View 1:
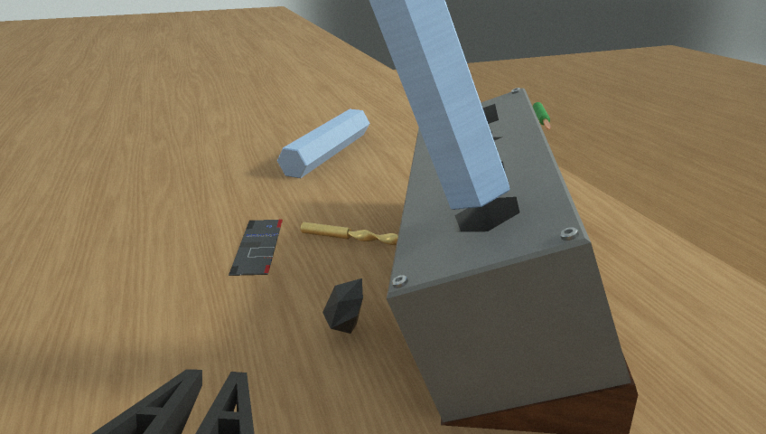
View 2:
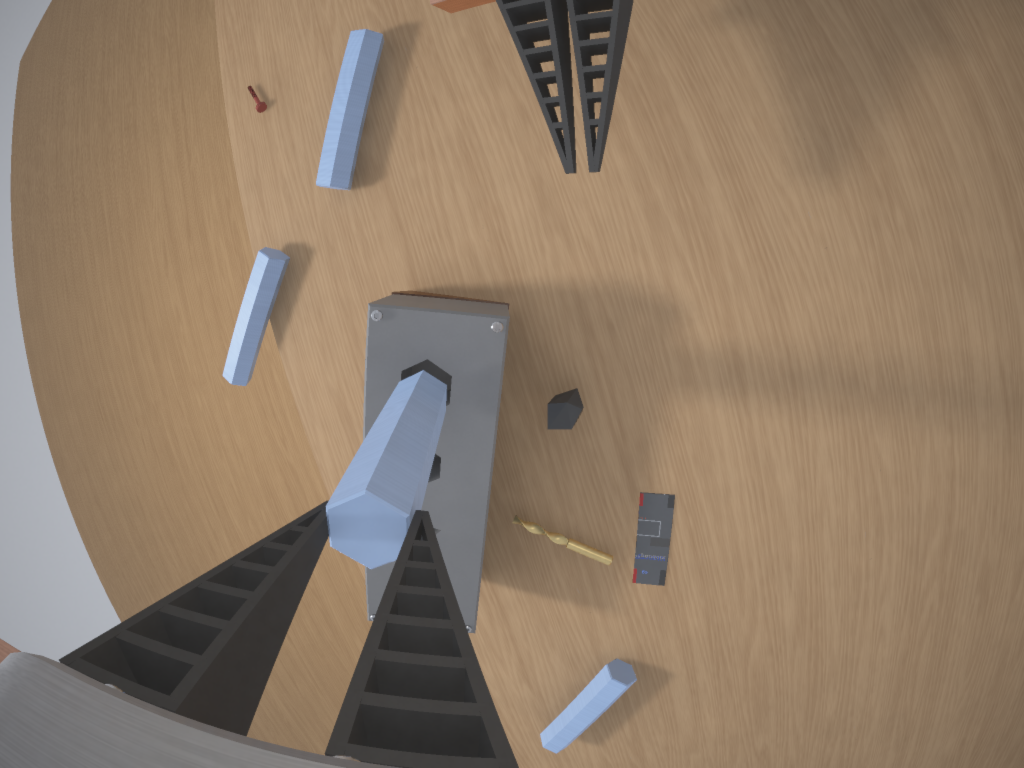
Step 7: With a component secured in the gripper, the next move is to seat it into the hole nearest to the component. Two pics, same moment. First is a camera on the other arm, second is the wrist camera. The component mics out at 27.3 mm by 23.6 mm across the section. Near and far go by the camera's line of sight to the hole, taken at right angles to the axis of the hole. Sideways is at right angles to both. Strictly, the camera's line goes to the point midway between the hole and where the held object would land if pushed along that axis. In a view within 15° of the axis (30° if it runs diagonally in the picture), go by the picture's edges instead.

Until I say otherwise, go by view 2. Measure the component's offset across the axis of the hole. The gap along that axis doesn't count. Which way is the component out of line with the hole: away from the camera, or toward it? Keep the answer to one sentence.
It is out of line away from the camera.
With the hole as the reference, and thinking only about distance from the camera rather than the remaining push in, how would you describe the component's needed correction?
Closer to the camera
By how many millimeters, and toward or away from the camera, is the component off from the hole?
2.0 mm away from the camera.
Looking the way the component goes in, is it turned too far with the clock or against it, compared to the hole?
Against it
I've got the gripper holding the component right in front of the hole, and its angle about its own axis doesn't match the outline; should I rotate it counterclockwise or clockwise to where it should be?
Rotate it 1.8° clockwise.
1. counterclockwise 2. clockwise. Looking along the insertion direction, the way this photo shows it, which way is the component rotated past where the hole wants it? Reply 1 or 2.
1
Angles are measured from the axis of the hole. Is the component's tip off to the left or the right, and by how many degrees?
The left, 1.7°
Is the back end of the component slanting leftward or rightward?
It slants rightward.
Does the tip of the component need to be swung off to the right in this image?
Yes.
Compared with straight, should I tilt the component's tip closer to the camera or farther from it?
Farther from the camera.
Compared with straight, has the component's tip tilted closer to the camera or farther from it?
Closer to the camera.
